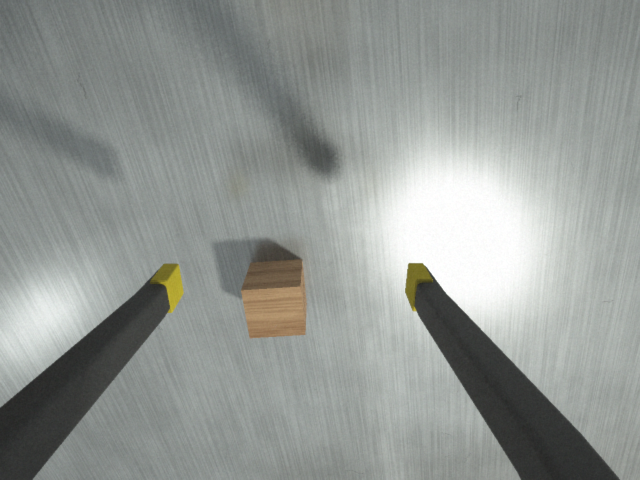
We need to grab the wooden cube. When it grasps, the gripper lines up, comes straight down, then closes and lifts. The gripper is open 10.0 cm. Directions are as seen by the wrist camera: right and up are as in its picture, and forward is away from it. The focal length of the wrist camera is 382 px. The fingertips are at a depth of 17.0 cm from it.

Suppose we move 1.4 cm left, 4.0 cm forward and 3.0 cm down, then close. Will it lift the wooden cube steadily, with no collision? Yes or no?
No

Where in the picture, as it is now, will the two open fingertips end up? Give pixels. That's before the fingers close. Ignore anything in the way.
[182, 326] and [364, 325]

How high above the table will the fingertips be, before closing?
4.3 cm
